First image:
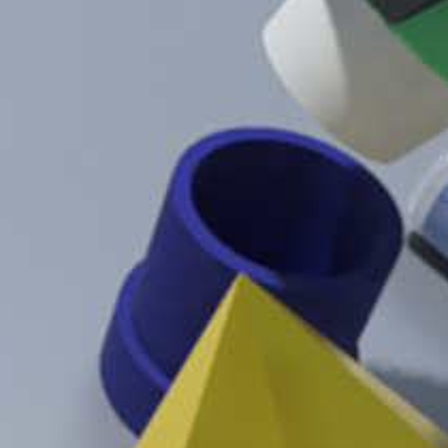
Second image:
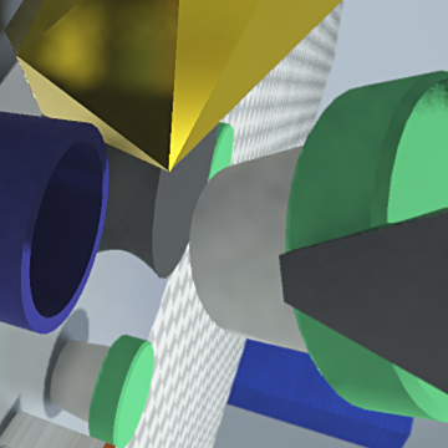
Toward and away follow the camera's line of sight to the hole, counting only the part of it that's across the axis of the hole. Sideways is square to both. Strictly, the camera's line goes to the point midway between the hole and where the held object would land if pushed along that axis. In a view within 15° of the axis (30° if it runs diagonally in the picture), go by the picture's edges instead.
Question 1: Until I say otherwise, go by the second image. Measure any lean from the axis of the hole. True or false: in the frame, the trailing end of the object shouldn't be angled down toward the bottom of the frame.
False

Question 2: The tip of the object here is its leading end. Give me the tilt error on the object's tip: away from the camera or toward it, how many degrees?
Away from the camera, 26.5°

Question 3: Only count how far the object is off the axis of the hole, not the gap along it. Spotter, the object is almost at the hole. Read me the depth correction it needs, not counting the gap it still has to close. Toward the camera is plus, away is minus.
+3 mm

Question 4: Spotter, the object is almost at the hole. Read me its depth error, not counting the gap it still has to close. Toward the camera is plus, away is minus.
-3 mm

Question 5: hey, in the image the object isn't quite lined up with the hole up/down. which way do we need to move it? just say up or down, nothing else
down

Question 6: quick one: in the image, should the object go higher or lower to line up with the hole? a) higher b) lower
b

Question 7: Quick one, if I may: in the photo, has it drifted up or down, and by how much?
Up, 2 mm
